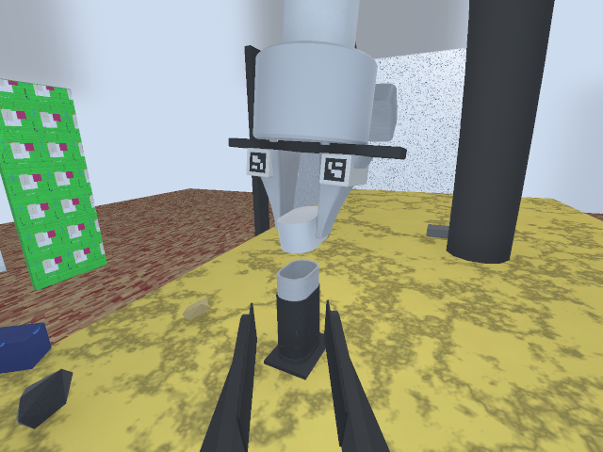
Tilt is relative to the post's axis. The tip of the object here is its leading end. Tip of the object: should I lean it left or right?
Left.
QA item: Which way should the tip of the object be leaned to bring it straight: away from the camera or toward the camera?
The tip should be leaned 3° toward the camera.
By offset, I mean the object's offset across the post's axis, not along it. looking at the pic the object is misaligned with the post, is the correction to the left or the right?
to the left
